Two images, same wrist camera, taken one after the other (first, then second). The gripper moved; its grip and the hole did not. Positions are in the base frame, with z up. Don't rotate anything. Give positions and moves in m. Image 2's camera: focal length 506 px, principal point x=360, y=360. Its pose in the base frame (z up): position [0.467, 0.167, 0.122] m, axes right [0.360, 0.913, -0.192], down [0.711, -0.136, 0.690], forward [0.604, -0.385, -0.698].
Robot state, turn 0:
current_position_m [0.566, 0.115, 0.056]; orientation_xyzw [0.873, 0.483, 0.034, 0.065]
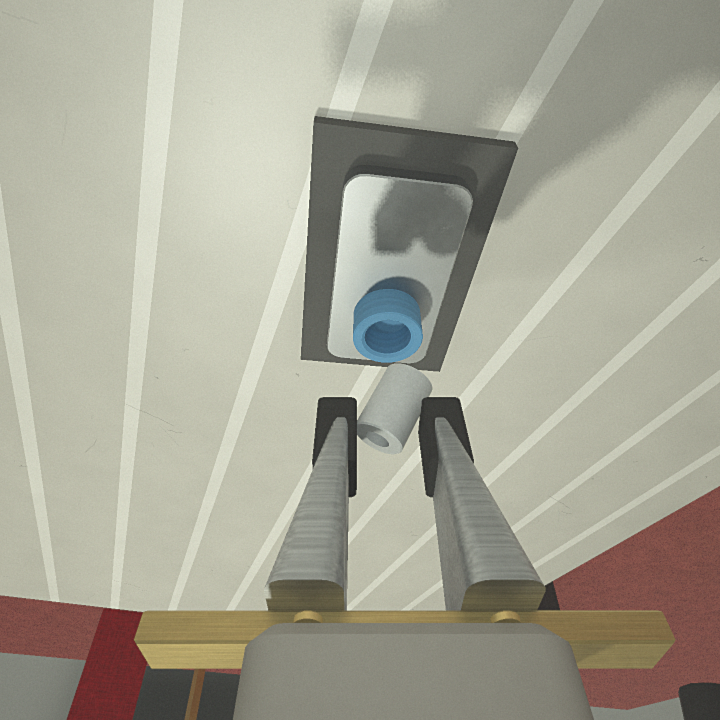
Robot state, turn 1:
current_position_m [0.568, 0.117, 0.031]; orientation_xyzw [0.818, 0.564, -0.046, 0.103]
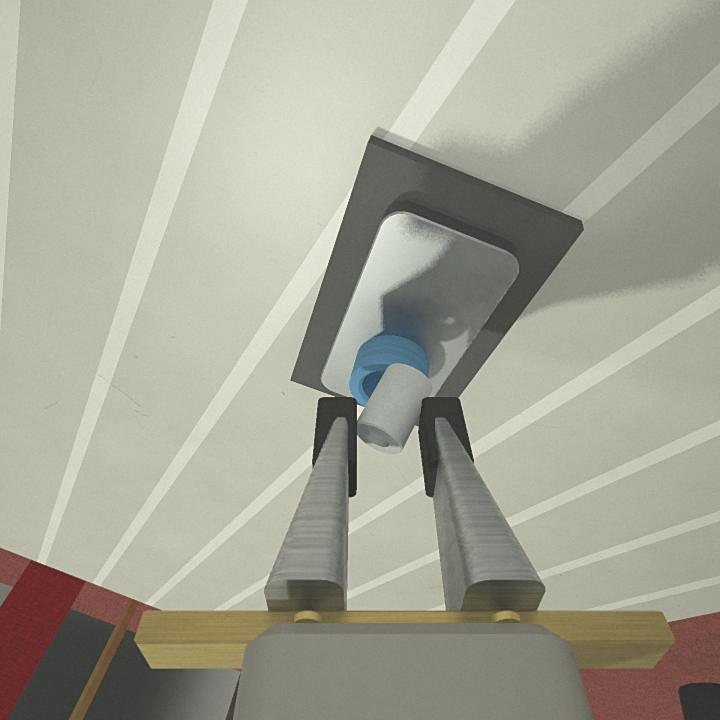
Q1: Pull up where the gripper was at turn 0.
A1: [0.566, 0.115, 0.056]

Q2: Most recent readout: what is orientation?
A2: [0.818, 0.564, -0.046, 0.103]
